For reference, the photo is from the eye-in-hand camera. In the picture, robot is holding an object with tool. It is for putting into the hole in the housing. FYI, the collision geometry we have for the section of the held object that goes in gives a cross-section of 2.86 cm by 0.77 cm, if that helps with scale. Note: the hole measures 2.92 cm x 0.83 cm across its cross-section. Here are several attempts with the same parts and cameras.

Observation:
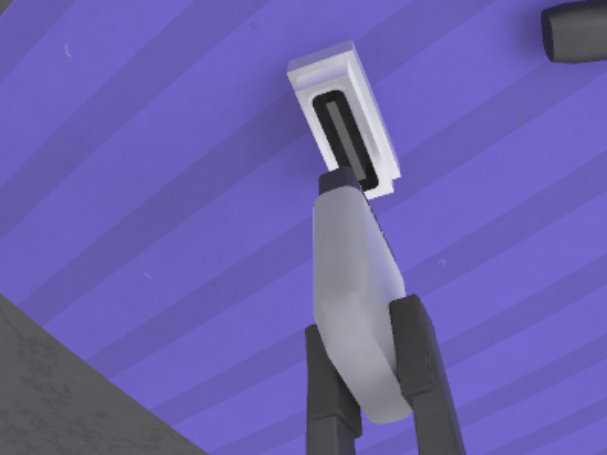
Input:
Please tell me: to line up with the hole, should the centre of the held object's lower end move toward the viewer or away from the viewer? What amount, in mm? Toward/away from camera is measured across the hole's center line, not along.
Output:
Toward, 5.7 mm

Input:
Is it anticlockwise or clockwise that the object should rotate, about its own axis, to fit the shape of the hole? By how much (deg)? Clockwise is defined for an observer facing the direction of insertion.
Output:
Clockwise, 3°

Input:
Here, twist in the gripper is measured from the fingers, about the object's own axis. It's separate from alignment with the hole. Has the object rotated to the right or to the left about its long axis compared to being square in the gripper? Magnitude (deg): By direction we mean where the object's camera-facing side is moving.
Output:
0°

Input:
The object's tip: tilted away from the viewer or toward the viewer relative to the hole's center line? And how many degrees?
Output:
Toward, 2°

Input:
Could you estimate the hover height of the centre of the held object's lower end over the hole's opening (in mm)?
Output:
25.4 mm

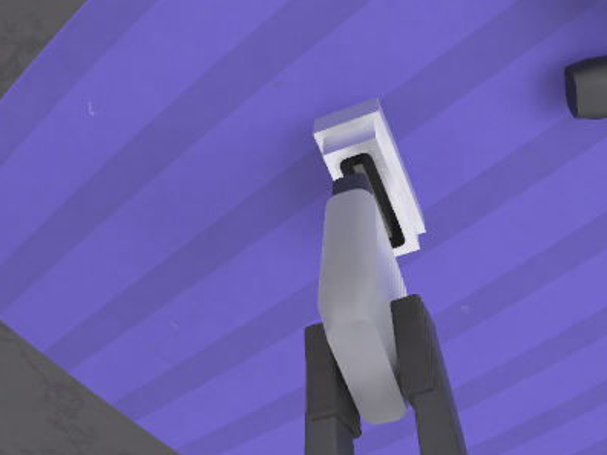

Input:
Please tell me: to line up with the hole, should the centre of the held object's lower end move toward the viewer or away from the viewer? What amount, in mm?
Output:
Away, 5.3 mm

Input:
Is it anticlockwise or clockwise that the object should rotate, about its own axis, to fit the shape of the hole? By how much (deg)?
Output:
Anticlockwise, 3°

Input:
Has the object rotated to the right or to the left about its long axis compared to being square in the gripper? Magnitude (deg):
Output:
Right, 4°

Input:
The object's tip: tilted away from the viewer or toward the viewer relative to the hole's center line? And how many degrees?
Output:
Away, 3°

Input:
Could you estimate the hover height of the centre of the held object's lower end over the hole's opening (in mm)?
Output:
18.8 mm

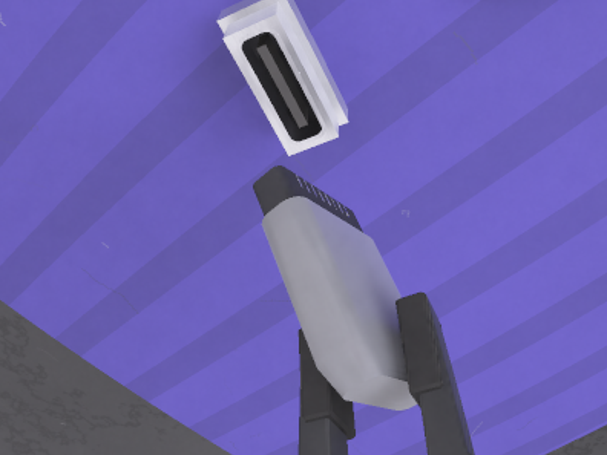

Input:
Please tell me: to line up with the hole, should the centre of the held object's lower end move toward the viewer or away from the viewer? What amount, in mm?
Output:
Toward, 11.5 mm

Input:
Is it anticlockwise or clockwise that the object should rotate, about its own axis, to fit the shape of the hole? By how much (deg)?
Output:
Clockwise, 15°

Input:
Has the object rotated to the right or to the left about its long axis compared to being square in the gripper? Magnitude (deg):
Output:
Left, 13°

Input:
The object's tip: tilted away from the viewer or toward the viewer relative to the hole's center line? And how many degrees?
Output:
Toward, 14°

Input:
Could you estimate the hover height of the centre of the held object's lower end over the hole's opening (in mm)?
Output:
28.6 mm

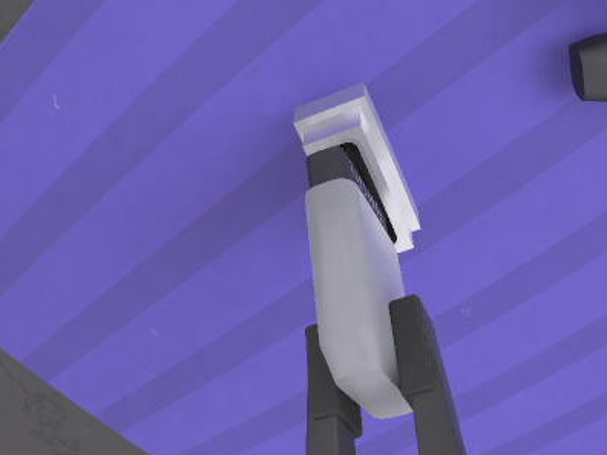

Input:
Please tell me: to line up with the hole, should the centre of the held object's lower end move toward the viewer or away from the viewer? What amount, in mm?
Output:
Away, 7.8 mm

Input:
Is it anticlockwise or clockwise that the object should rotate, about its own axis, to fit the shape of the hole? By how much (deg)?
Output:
Clockwise, 1°

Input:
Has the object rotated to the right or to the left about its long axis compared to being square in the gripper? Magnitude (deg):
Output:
0°

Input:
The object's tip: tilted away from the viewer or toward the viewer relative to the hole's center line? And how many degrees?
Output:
Toward, 20°

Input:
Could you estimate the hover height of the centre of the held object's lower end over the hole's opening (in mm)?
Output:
9.1 mm

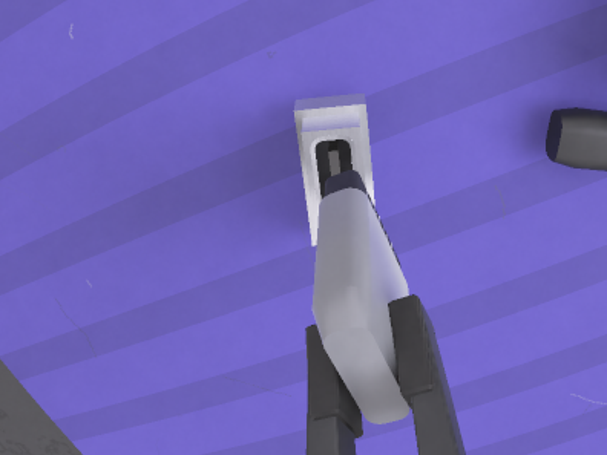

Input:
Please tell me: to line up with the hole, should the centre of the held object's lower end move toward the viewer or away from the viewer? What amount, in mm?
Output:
Away, 0.5 mm

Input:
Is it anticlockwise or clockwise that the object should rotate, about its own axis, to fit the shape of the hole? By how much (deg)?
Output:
Clockwise, 17°

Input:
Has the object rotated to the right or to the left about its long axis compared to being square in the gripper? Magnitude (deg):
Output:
0°

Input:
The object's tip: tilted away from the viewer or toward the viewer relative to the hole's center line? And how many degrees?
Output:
Toward, 4°

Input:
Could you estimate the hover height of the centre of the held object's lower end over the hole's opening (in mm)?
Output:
15.6 mm

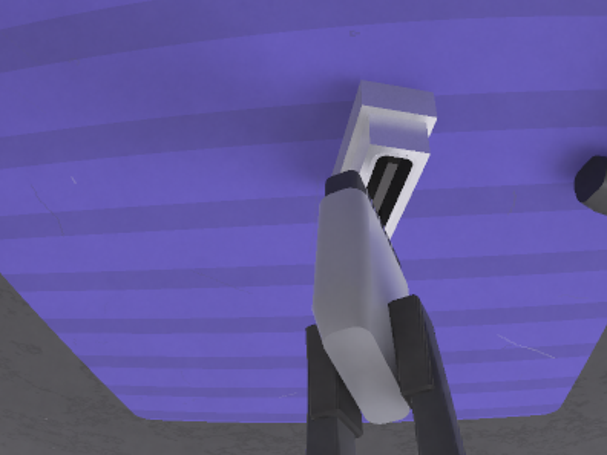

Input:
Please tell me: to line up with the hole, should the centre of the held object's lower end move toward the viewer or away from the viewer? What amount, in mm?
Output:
Away, 4.5 mm

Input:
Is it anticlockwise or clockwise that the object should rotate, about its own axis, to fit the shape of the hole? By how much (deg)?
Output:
Clockwise, 35°

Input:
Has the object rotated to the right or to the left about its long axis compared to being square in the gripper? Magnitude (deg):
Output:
0°

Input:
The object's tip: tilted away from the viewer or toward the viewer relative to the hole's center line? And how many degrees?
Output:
Away, 20°

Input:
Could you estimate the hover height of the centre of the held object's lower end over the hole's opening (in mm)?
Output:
11.2 mm

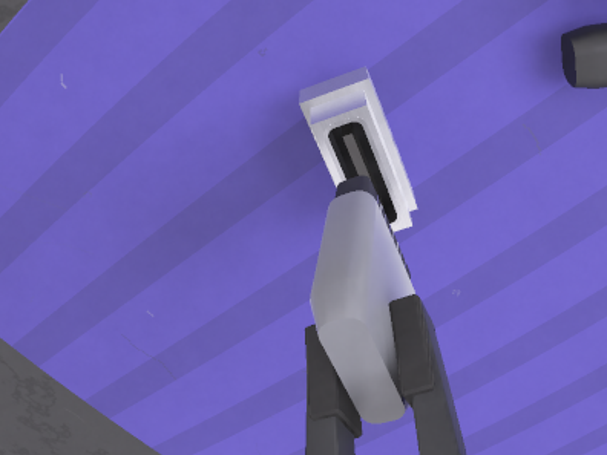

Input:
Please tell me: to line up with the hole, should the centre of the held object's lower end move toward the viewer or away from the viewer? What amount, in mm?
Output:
Toward, 6.0 mm

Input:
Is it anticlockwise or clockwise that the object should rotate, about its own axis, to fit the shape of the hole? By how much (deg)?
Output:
Clockwise, 3°

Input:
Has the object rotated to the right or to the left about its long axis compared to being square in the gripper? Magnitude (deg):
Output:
0°

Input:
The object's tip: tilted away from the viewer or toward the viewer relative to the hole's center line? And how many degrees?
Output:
Away, 4°

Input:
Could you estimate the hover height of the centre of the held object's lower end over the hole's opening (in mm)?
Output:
14.4 mm

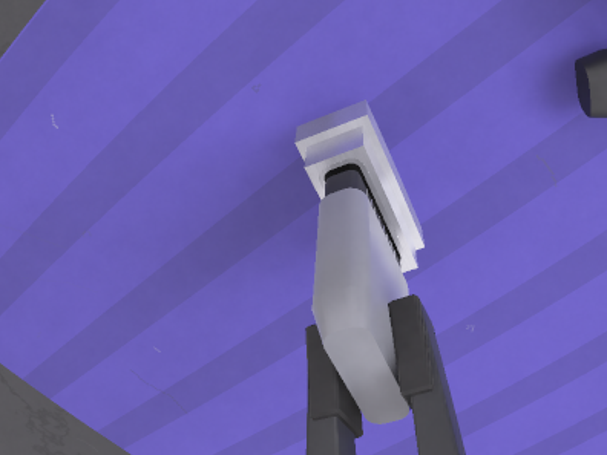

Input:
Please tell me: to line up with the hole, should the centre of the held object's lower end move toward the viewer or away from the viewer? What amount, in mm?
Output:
0.0 mm

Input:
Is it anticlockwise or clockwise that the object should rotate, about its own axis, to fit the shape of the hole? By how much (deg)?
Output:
0°

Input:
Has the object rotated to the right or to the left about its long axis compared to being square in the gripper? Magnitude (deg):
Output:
0°

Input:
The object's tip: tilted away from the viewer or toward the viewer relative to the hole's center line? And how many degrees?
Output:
0°

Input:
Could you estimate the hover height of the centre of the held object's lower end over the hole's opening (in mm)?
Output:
2.1 mm
